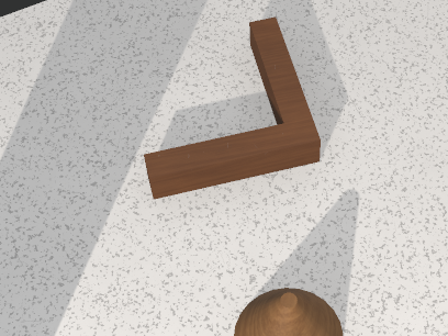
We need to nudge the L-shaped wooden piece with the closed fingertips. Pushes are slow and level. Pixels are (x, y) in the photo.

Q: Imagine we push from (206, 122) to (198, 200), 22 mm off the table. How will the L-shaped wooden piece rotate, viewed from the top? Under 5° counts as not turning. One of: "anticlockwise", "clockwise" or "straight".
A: anticlockwise
